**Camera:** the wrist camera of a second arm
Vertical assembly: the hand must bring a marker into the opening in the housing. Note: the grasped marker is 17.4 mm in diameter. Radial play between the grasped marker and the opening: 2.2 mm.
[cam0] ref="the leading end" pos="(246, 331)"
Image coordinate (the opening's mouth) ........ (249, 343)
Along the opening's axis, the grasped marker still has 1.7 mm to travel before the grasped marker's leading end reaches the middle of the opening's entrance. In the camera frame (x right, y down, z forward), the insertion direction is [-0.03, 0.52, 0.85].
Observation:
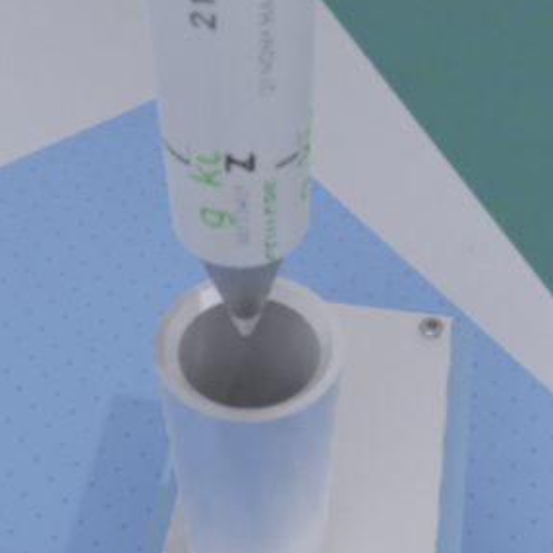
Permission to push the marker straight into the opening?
Yes. It's lined up and straight, so push it straight in.
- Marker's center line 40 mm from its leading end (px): (235, 96)
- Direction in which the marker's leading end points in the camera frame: [-0.03, 0.52, 0.85]
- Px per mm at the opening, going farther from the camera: 5.2
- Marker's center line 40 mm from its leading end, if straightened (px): (235, 95)
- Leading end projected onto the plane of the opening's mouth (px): (246, 338)
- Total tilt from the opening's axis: 0°
